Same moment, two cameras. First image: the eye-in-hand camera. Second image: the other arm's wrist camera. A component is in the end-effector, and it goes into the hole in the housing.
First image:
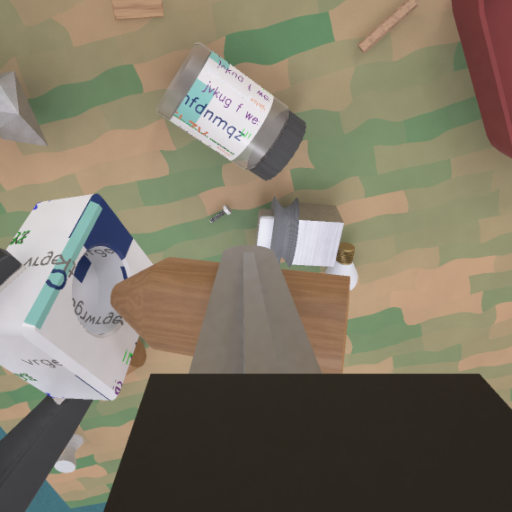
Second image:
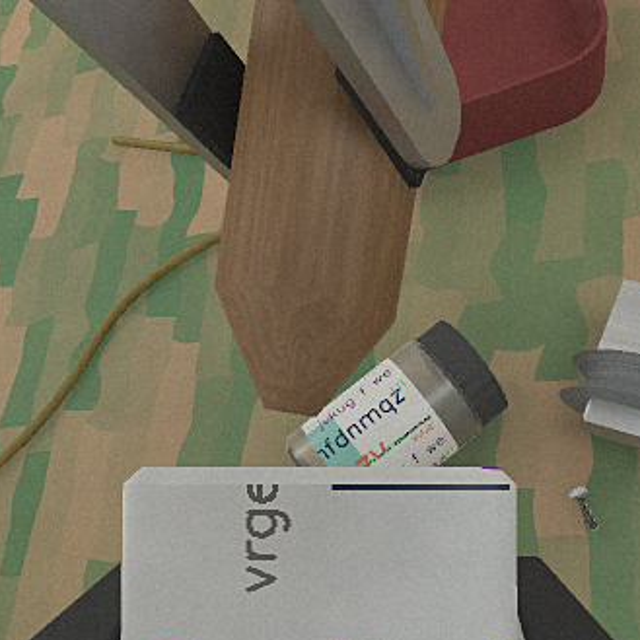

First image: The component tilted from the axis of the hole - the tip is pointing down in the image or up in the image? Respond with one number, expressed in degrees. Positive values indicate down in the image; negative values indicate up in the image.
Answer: -10
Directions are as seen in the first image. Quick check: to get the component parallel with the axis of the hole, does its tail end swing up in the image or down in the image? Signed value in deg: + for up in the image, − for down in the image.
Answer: +10
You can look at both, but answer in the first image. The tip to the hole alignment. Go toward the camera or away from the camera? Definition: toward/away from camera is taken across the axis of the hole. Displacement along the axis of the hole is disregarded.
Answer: Away
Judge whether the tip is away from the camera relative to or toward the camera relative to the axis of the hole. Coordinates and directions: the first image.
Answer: Toward
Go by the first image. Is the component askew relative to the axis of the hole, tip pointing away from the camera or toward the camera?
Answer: Toward
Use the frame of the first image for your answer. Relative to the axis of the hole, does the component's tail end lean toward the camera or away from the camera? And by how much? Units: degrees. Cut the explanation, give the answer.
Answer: Away, 5 deg
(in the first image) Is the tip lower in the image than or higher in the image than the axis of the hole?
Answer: Lower
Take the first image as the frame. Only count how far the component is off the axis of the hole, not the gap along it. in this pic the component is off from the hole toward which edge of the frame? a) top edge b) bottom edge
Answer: b
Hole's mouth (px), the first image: [105, 289]
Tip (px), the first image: [117, 295]
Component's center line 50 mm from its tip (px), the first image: [258, 315]
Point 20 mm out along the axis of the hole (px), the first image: [152, 286]
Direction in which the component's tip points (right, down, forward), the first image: [-0.96, -0.08, 0.28]
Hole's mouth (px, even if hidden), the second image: [315, 471]
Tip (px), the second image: [290, 413]
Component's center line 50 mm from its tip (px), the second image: [335, 114]
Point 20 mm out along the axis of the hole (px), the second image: [315, 360]
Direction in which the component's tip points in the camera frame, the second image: [-0.16, 0.99, 0.06]
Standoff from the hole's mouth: 9.8 mm
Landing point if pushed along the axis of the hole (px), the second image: [290, 470]
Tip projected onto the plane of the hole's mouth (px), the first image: [94, 297]
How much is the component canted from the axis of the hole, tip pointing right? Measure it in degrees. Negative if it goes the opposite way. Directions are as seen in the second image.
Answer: -8
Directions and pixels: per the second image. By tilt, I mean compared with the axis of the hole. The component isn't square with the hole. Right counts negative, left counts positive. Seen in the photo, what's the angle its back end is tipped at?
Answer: -8°
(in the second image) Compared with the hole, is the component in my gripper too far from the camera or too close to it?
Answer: It's too close to the camera.
